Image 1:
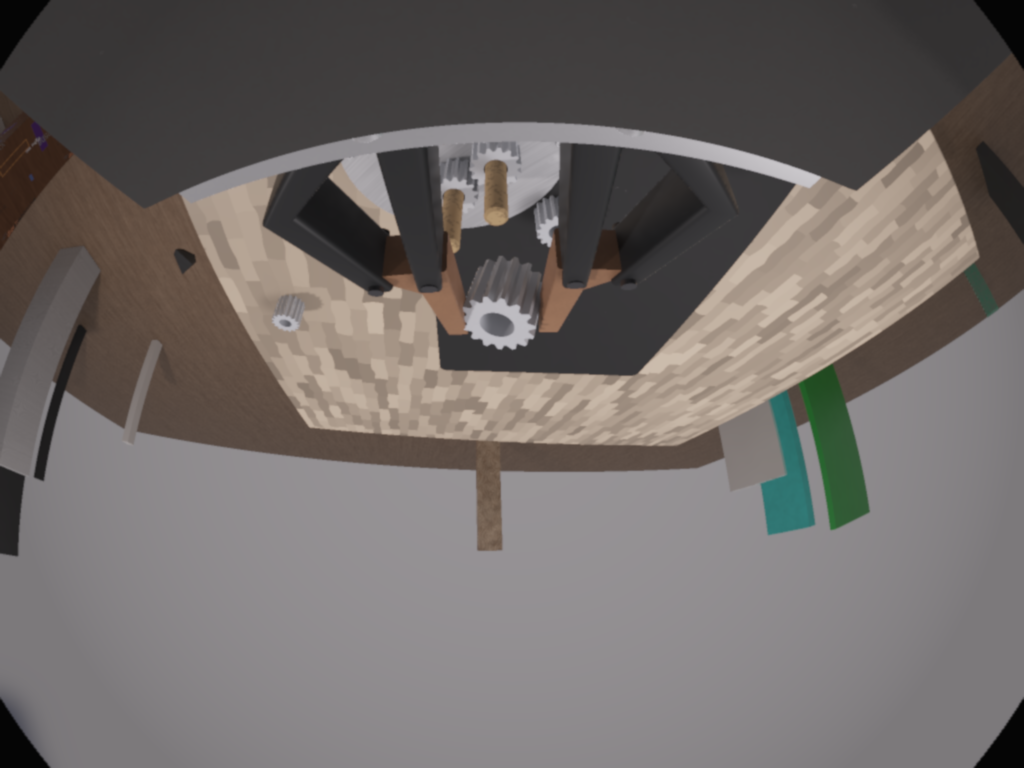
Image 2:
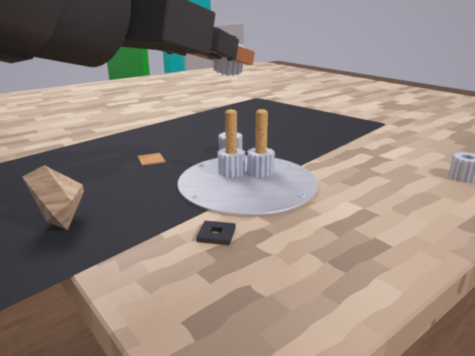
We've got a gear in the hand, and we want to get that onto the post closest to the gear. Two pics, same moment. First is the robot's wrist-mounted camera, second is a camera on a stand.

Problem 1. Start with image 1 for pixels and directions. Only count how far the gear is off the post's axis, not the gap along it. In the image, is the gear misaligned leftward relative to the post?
No

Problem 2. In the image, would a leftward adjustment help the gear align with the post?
Yes

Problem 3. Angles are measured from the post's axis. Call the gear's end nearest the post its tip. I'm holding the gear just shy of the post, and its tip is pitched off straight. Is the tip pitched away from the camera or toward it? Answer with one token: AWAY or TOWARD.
AWAY

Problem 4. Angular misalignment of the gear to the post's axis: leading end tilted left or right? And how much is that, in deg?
14° right

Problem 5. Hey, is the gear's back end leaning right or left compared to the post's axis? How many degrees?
14° left

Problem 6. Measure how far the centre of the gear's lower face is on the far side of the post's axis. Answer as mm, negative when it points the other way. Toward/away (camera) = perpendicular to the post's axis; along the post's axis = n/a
+2.2

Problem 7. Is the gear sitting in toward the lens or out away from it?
out

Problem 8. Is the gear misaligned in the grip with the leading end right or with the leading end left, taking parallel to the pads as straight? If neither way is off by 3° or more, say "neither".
right

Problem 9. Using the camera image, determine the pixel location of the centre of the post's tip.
(496, 218)

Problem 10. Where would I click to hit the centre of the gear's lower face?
(510, 283)

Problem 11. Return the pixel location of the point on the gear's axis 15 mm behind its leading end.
(501, 309)

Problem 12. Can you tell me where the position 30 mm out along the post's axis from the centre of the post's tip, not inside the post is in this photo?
(496, 264)

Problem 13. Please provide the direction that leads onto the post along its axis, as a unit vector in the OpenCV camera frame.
[-0.03, -0.91, 0.42]

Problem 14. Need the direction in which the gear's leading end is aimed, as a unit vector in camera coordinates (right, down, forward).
[0.21, -0.83, 0.52]

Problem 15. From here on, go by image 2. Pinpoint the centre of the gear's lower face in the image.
(227, 69)

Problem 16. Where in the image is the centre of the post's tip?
(231, 110)

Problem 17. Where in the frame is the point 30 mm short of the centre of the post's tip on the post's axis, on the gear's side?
(230, 80)

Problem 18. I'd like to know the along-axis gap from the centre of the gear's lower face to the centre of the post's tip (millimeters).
39.0

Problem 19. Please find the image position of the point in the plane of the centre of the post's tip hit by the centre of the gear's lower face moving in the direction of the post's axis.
(228, 109)

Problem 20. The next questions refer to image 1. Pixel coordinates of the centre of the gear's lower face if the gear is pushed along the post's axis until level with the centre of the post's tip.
(507, 221)

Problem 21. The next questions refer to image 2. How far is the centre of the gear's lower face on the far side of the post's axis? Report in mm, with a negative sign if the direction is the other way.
+4.9

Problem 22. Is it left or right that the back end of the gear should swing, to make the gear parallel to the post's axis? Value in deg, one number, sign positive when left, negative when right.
+7

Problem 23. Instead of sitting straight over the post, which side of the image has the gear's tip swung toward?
Left
